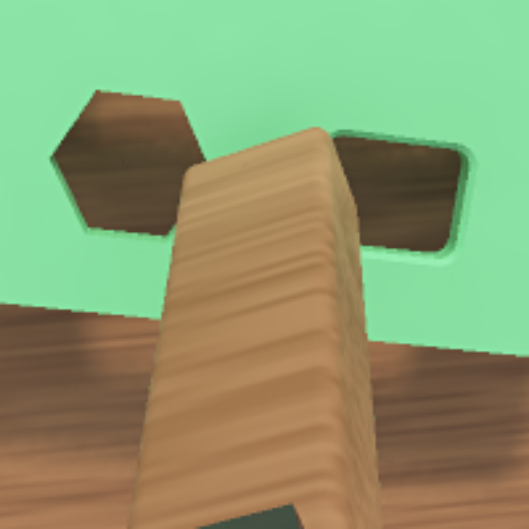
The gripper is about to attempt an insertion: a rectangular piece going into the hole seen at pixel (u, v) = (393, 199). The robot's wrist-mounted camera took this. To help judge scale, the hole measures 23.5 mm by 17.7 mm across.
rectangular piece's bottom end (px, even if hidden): (271, 194)
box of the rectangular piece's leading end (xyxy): [184, 126, 355, 257]
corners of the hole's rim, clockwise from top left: (328, 133), (473, 152), (454, 261), (313, 246)
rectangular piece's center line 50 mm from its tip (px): (263, 404)
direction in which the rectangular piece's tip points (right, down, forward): [0.00, -0.63, 0.78]

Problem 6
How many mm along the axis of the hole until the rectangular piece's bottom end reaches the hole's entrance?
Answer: Unclear when looking along the axis: about 1 to 21 mm. A look from the side would settle it.
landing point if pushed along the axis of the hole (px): (265, 185)
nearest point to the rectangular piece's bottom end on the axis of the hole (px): (405, 209)

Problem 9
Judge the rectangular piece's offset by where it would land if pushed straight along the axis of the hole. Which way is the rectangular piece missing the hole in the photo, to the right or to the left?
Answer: It's missing it to the left.

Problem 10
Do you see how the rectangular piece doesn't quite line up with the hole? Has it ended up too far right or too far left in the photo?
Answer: It's ended up too far left.

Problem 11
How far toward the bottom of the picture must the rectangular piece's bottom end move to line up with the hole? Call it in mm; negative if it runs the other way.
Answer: 2.5

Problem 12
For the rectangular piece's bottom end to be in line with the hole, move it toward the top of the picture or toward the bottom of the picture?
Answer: down

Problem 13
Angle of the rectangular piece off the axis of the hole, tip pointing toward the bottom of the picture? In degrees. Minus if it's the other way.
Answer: -20.6

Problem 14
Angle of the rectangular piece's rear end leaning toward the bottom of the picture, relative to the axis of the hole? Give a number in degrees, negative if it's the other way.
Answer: 20.6

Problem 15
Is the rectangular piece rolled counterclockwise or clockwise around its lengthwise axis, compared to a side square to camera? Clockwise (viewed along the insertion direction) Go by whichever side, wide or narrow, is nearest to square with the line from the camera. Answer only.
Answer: counterclockwise

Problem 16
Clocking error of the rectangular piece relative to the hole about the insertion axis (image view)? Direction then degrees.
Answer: CCW 27.8 deg

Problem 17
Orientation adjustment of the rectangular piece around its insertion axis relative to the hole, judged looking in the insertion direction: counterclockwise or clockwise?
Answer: clockwise

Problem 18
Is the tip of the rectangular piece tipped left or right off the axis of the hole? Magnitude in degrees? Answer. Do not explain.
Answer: right, 5.6°

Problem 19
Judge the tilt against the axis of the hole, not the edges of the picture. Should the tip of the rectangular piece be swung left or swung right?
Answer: It should be swung left.
